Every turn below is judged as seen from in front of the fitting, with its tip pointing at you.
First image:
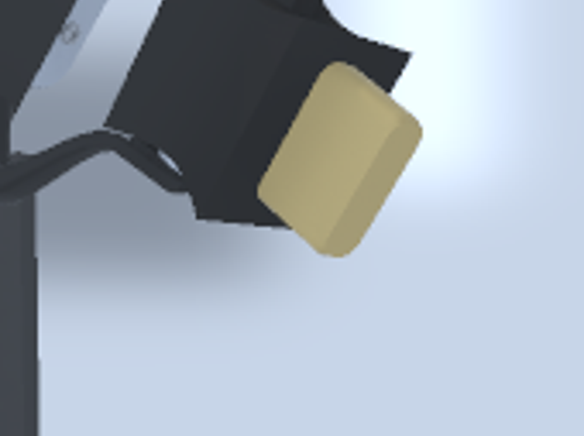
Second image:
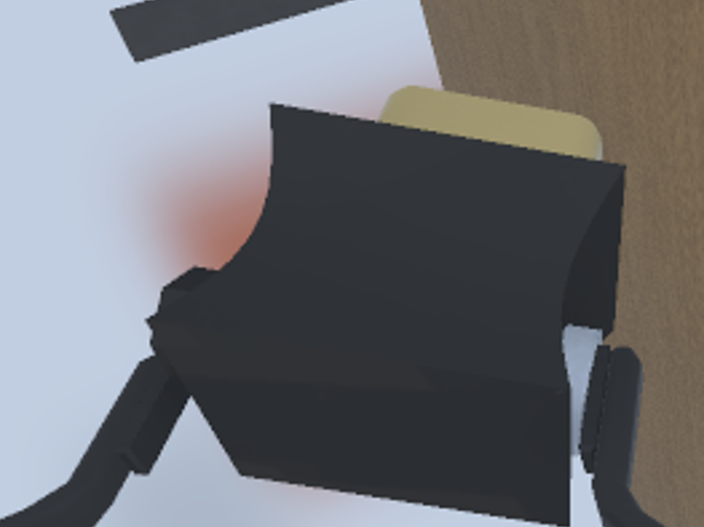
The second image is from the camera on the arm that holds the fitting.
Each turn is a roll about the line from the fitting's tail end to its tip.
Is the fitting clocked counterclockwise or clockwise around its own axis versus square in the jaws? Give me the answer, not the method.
counterclockwise
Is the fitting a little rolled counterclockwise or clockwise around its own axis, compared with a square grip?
counterclockwise
